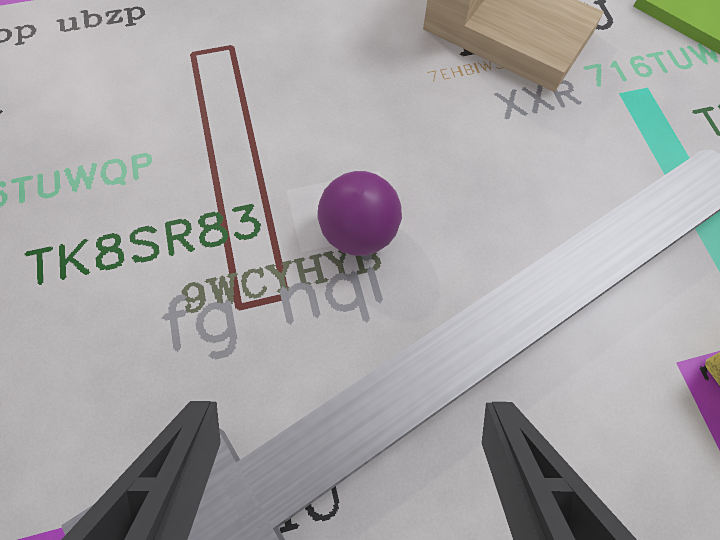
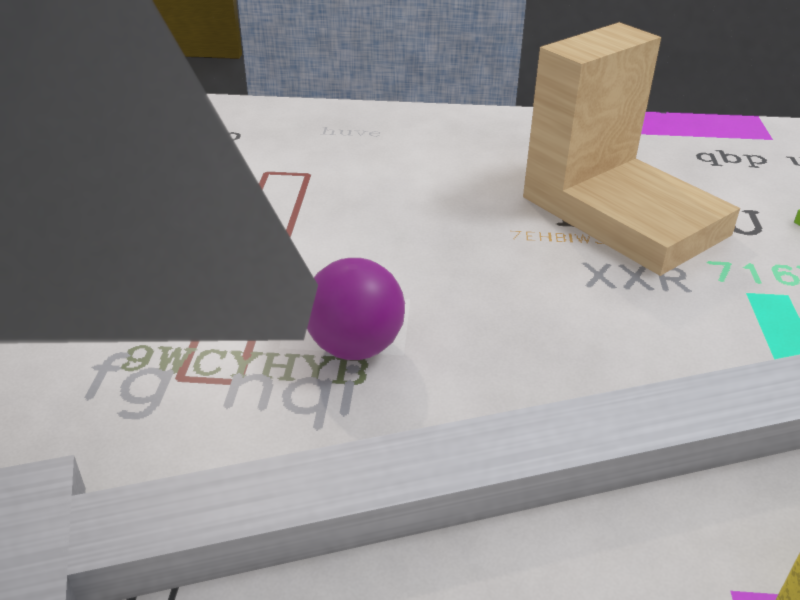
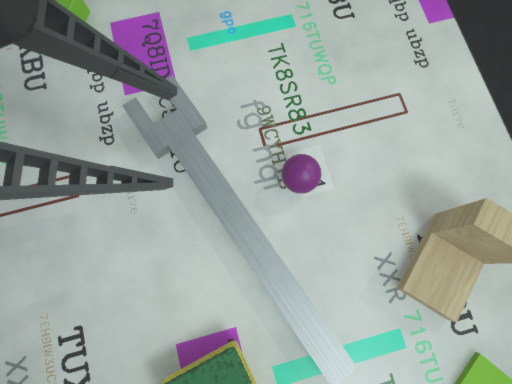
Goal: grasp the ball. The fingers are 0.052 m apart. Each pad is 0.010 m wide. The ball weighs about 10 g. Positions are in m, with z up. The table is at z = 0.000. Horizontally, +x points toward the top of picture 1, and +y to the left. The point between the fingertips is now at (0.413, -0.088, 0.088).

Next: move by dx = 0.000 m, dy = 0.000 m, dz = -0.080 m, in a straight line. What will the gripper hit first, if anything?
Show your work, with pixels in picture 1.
Path of the gripper's tip: (351, 422) to (351, 458)
Height above the table: 0.088 m to 0.008 m
After 0.071 m, a finger hits the wrench at (265, 468).
Answer: The wrench
